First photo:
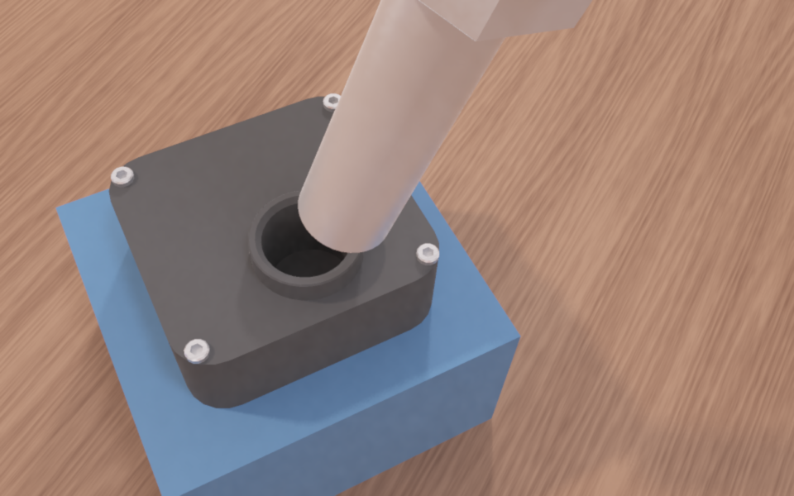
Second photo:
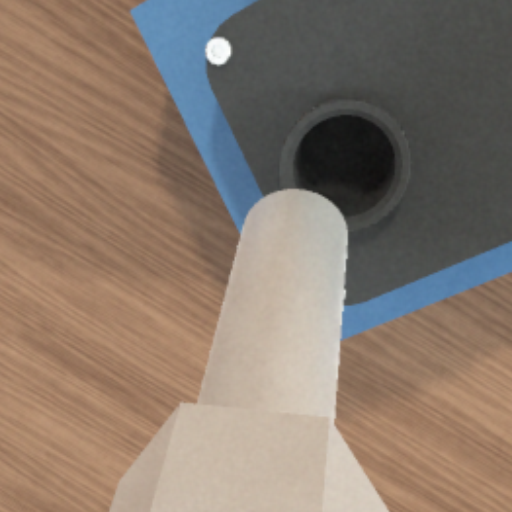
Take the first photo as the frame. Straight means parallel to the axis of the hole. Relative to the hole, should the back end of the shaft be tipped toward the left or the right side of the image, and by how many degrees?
Toward the left side, 17 degrees
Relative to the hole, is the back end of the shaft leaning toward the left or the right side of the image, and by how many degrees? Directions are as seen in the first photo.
Toward the right side, 17 degrees
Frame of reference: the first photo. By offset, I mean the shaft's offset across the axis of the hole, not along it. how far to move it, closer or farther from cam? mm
farther, 10 mm
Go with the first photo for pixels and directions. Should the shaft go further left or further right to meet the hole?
left
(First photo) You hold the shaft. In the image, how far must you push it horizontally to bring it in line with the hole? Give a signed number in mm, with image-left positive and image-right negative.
+10 mm
